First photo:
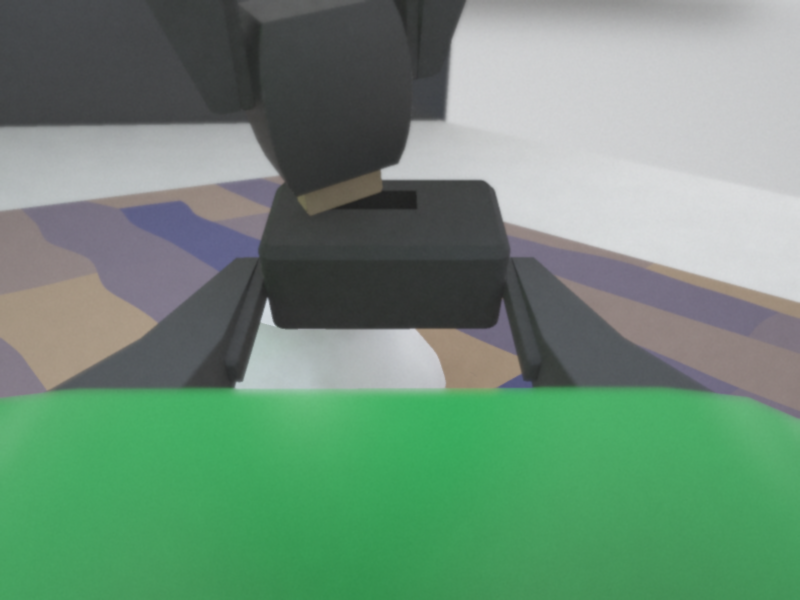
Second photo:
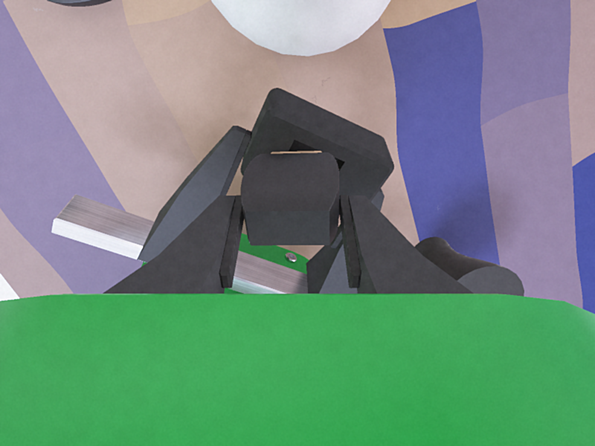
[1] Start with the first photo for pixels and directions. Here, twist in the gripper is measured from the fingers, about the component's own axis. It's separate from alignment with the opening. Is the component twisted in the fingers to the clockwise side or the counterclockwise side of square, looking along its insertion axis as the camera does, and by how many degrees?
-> the counterclockwise side, 3 degrees

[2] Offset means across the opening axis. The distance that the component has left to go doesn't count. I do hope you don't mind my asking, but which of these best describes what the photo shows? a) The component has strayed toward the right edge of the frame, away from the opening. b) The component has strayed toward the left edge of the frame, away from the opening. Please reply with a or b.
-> b

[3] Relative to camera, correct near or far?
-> Far

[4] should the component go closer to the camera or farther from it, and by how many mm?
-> farther from the camera, 0.7 mm

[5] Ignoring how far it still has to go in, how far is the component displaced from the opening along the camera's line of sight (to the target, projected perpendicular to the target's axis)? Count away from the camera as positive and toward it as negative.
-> -0.7 mm

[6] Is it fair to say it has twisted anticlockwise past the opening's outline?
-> Yes

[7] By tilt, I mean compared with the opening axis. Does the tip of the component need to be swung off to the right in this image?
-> No.

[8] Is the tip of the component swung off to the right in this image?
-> Yes.

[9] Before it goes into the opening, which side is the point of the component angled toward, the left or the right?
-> It's angled toward the right.

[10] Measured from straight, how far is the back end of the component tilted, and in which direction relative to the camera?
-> 2°, toward the camera

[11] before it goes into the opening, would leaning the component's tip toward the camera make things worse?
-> no

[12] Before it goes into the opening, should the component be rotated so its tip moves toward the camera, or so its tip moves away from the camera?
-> It should be rotated so its tip moves toward the camera.
